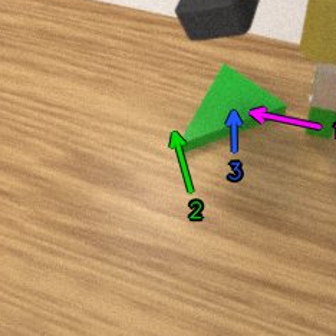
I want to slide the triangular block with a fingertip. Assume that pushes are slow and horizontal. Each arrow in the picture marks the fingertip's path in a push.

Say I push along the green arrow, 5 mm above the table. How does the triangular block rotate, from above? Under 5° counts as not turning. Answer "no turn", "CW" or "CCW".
CW
